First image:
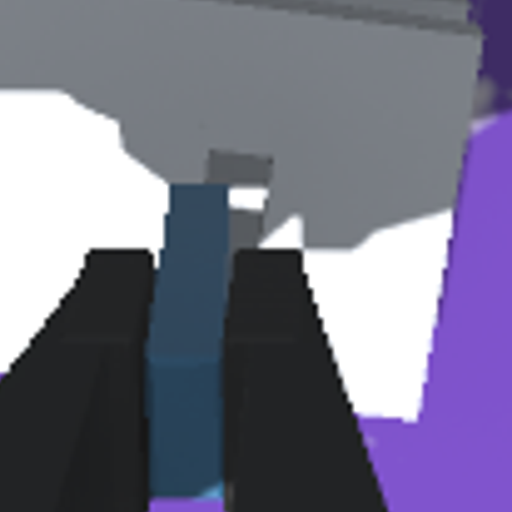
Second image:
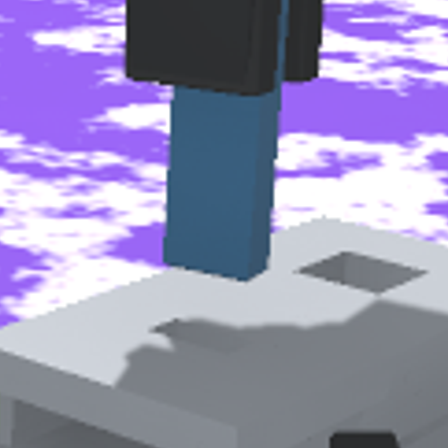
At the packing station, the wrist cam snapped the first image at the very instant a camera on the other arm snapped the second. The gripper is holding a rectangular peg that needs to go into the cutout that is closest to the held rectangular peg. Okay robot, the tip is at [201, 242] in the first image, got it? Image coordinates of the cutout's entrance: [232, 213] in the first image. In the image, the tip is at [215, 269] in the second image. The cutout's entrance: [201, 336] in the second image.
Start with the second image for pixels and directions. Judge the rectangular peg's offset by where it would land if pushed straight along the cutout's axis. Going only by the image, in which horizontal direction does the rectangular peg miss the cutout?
Rightward
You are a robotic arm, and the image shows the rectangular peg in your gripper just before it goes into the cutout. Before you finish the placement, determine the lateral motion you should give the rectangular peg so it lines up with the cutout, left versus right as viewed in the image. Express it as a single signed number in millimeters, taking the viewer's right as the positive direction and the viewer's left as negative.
-1.3 mm
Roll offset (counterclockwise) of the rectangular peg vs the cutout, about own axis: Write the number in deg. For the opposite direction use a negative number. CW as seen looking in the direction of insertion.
8
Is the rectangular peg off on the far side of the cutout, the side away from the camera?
Yes
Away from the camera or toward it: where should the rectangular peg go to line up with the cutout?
Toward it
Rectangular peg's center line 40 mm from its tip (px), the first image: [188, 404]
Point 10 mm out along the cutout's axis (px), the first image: [231, 245]
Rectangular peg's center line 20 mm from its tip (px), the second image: [224, 123]
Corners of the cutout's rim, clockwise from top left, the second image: [146, 330], [176, 318], [256, 342], [227, 354]
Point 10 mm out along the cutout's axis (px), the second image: [205, 265]
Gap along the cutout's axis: 8.6 mm
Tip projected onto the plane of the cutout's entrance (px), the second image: [211, 329]
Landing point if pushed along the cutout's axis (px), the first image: [203, 214]
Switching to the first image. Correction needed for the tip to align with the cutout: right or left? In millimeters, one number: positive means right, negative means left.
3.1
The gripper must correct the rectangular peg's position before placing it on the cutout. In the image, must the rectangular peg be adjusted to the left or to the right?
To the right
